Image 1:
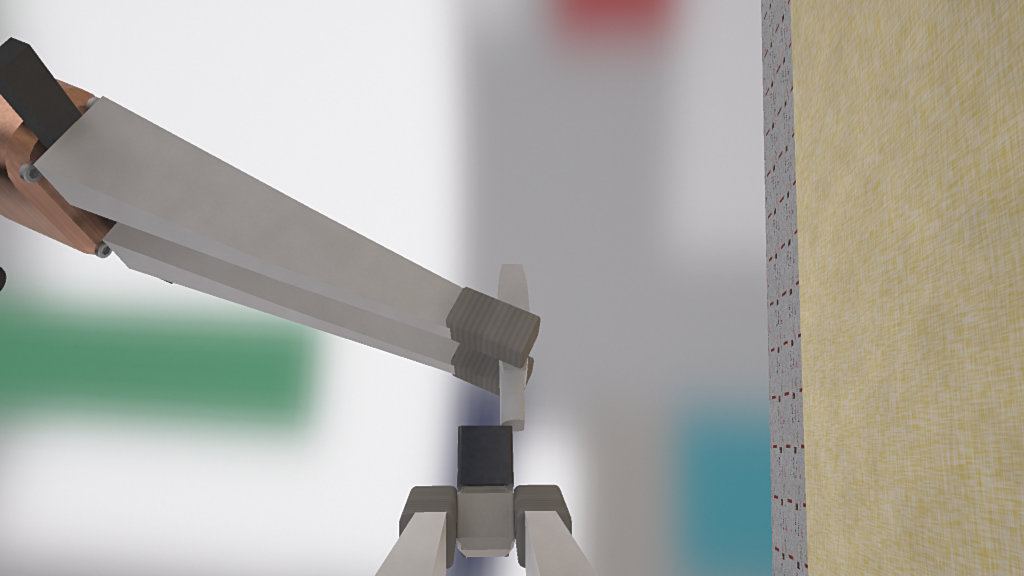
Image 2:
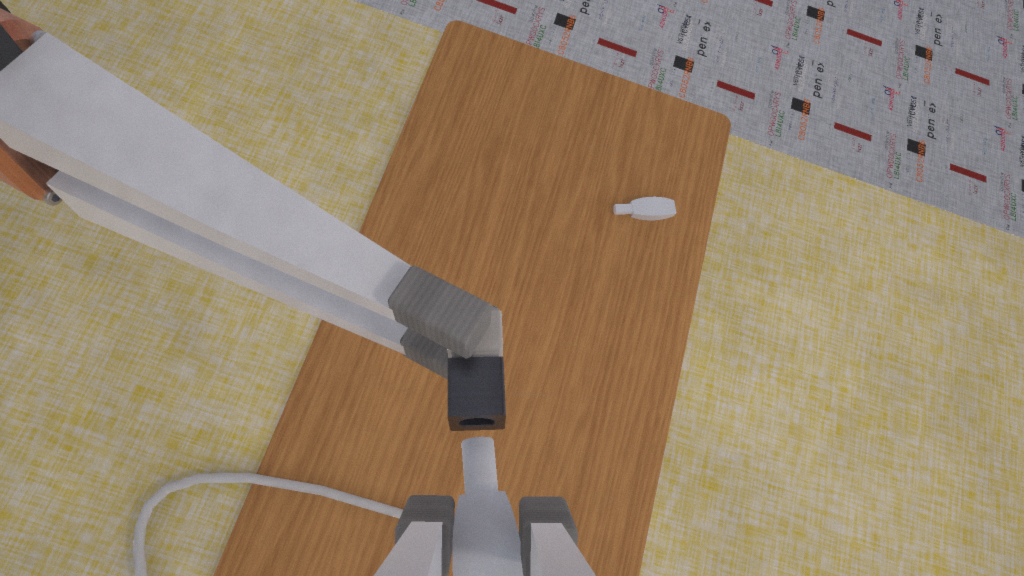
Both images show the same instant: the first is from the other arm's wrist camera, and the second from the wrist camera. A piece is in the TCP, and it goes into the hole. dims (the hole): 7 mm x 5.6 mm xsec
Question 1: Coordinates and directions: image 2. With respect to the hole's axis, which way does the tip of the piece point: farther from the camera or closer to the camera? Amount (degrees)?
0°
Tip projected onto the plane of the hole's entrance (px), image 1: (516, 434)
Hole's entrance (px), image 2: (477, 423)
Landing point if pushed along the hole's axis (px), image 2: (477, 431)
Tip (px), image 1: (515, 425)
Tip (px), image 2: (477, 440)

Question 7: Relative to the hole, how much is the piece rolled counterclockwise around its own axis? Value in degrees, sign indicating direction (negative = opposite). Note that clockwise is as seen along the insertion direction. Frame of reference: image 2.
-1

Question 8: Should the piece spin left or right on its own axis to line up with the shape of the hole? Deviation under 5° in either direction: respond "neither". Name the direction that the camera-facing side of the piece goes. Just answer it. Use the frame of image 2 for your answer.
neither
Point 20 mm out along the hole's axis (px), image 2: (479, 528)
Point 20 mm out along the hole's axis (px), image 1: (485, 350)

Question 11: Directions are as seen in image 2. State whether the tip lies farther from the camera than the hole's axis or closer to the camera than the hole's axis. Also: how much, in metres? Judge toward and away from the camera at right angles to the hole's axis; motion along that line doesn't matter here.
Farther, 0.0066 m

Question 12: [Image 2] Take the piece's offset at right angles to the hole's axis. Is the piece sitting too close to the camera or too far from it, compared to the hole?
Too far
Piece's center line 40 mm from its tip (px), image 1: (511, 275)

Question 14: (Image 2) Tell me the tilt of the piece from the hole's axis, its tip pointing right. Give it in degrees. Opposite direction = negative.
-3
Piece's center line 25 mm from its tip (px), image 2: (487, 570)
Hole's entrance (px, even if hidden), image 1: (485, 434)
